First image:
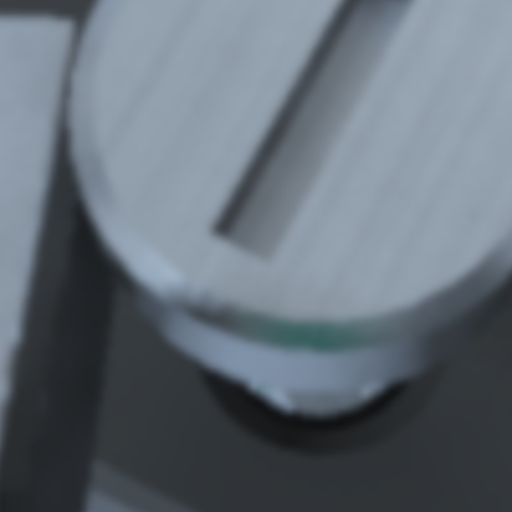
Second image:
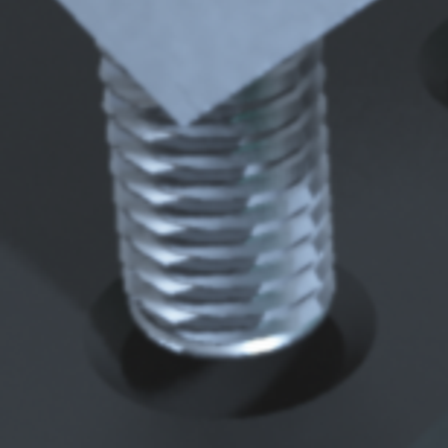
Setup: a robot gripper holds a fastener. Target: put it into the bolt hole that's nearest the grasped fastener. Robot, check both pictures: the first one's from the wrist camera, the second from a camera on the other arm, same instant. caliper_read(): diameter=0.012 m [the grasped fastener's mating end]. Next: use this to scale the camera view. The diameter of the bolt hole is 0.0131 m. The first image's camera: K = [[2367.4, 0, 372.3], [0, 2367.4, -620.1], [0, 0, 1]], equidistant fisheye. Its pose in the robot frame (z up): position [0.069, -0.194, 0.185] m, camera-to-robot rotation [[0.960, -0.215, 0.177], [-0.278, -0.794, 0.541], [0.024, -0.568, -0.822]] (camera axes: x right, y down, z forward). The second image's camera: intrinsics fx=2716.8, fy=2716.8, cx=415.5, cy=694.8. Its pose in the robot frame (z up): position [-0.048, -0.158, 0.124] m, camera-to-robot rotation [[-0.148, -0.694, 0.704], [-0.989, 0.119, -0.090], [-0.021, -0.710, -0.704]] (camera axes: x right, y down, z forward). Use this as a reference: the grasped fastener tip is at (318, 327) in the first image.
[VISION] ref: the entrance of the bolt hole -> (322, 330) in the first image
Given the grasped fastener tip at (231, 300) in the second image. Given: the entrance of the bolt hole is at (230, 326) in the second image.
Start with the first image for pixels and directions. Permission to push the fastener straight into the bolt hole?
Yes. It's lined up and straight, so slide it straight in.
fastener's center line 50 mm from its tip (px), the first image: (321, 110)
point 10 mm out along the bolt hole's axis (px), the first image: (322, 298)
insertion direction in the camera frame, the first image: [-0.02, 0.57, 0.82]
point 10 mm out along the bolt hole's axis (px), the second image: (217, 180)
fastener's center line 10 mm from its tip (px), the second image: (219, 151)
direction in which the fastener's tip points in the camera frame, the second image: [0.02, 0.71, 0.70]
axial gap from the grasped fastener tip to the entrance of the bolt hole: 2.1 mm
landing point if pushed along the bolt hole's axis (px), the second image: (233, 329)
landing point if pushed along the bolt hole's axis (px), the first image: (318, 333)
